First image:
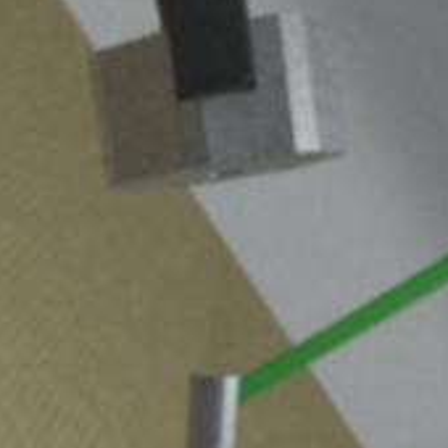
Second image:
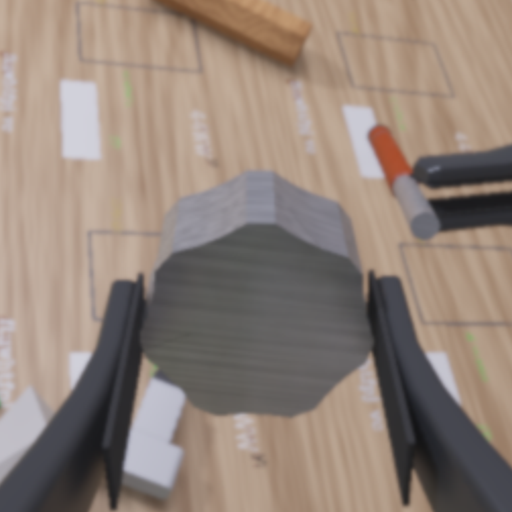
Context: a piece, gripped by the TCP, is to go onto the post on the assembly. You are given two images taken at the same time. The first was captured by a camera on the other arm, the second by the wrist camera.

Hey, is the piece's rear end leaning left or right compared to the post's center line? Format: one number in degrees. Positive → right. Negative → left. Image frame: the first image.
-12

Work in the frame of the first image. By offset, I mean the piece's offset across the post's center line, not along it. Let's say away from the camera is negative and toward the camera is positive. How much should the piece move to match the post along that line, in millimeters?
+30.8 mm

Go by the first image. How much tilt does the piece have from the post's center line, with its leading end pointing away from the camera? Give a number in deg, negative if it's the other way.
+3
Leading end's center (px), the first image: [226, 173]
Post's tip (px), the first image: [213, 375]
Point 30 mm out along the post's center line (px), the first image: [229, 111]
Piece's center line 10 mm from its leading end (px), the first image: [215, 99]
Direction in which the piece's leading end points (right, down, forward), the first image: [0.15, 0.97, 0.18]
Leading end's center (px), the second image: [256, 266]
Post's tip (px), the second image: [424, 226]
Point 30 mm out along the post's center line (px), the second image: [451, 280]
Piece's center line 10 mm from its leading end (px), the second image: [256, 300]
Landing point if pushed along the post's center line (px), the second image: [261, 220]
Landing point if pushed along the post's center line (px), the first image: [214, 365]

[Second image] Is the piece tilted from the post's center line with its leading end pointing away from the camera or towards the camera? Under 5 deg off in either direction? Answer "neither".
Towards

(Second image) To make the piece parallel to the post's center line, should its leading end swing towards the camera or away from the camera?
Away
